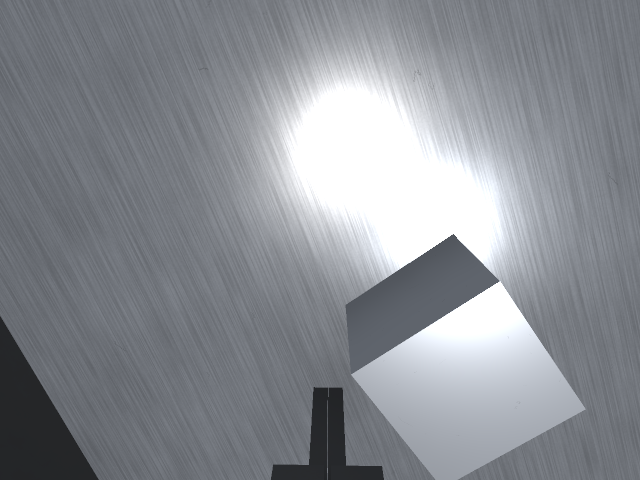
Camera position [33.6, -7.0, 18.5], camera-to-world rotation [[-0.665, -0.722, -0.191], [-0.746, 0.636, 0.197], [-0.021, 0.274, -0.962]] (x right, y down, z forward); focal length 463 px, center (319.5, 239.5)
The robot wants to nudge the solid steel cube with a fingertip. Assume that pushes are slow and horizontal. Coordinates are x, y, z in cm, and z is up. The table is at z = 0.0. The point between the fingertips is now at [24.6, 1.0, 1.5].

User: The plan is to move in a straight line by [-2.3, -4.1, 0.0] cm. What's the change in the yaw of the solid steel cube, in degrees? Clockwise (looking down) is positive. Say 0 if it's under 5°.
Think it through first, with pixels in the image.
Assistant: The push goes from [327, 404] to [439, 386].
In the image, it goes mostly right.
The center of mass is at [448, 349]. Projected to the push's height, it's at [441, 334].
The push's line passes below the center of mass.
Pushing right, below the center of mass, turns it counterclockwise.
Answer: -31
